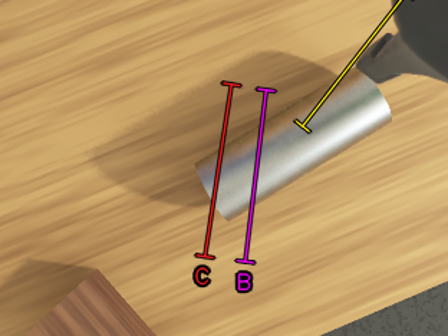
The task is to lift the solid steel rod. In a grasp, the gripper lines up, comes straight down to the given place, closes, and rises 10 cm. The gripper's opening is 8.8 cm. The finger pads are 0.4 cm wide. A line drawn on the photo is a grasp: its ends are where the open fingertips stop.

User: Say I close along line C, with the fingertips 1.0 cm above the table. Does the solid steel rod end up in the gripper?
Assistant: No.
